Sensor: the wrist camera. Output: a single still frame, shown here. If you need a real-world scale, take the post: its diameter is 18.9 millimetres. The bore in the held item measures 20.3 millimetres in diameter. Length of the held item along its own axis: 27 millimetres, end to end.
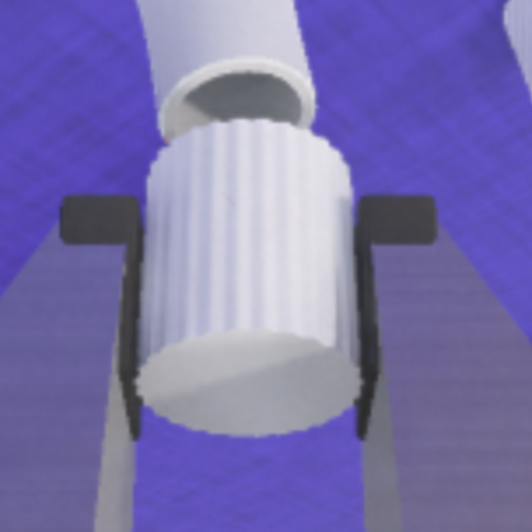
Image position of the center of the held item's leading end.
[249, 186]
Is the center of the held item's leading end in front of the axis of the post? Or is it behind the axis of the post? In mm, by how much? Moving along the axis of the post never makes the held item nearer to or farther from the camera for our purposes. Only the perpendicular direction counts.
4 mm behind
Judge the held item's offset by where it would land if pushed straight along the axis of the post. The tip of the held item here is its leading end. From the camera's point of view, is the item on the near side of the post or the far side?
The far side.
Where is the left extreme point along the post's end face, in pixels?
[160, 133]
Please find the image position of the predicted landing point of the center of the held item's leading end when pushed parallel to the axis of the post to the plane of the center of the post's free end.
[239, 139]
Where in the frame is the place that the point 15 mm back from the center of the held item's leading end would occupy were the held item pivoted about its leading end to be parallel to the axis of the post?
[269, 291]
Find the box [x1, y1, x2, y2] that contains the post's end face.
[159, 60, 316, 168]
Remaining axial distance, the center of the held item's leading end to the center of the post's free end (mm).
7 mm
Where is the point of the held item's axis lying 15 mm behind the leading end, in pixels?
[249, 293]
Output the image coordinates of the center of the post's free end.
[238, 117]
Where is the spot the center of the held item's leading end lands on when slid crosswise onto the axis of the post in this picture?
[247, 165]
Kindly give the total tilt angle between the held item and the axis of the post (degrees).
9
